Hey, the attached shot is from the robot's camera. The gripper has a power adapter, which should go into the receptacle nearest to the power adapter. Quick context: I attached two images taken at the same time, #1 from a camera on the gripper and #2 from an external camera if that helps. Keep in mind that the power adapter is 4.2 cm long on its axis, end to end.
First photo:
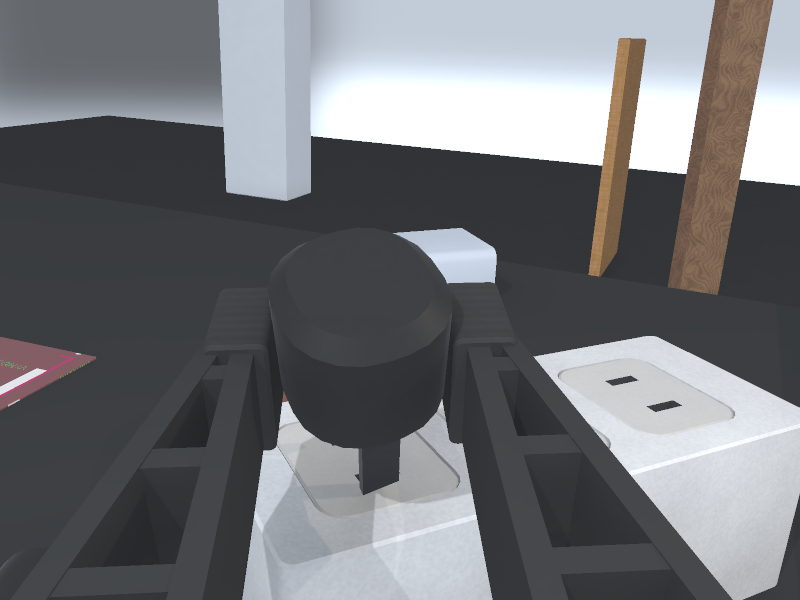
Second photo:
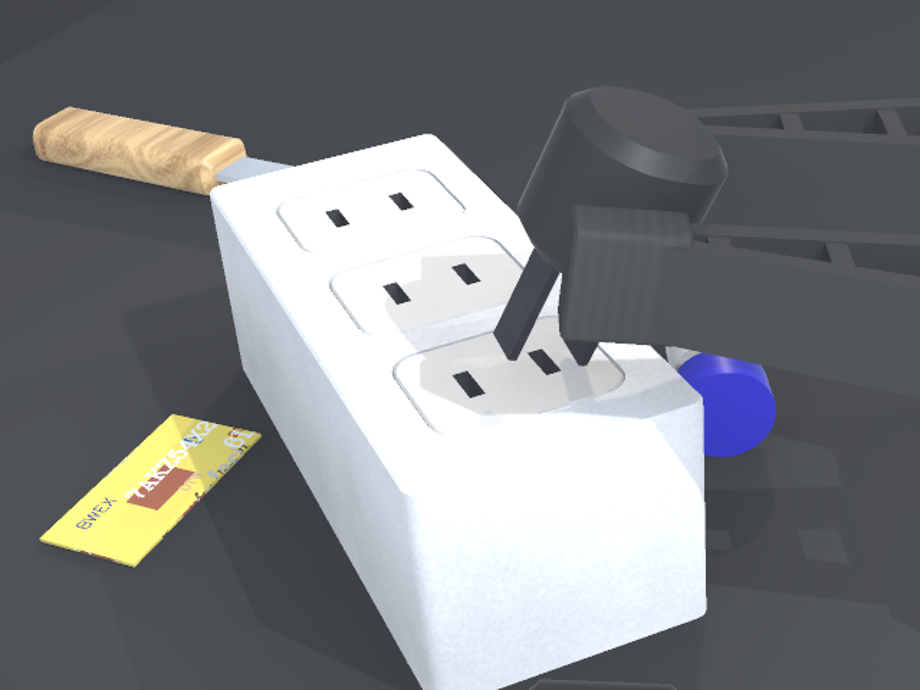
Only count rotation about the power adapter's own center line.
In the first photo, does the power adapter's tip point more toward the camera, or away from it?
Away
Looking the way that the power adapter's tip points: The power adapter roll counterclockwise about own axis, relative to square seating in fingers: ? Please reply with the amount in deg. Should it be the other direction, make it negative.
22
